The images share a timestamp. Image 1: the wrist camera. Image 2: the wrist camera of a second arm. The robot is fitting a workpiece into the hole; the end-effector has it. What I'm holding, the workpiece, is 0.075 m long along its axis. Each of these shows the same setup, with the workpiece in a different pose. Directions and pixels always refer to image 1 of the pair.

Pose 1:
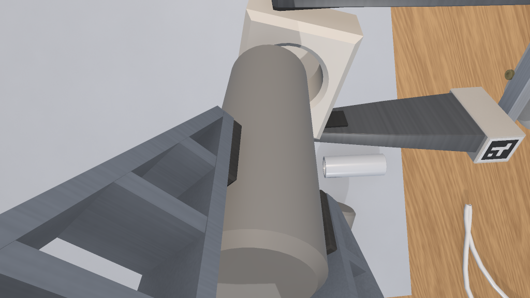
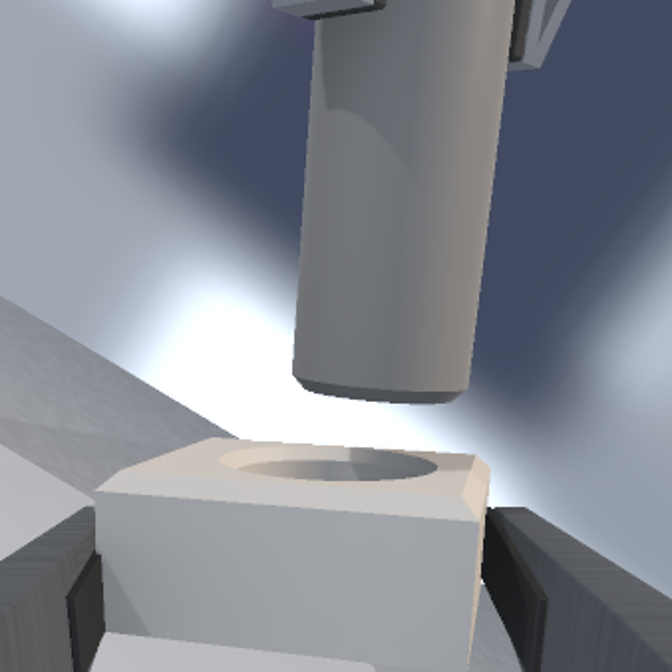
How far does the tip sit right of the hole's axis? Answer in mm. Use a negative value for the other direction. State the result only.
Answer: -6.7

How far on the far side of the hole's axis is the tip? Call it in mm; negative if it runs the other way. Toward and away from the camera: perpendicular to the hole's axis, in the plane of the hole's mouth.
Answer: -6.8

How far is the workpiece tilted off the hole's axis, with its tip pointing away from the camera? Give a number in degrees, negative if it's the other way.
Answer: 2
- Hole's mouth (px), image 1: (286, 82)

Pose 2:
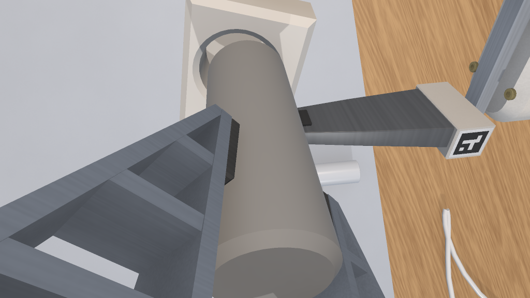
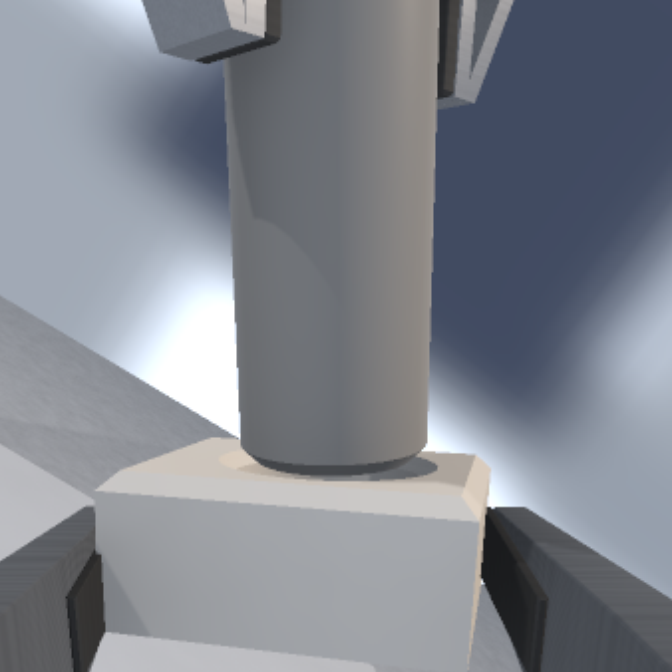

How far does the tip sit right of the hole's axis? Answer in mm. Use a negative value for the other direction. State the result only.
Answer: 2.8

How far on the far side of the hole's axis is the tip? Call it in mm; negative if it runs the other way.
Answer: -1.2

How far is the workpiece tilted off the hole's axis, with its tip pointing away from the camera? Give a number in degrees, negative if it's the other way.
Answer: -2
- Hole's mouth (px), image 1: (238, 74)
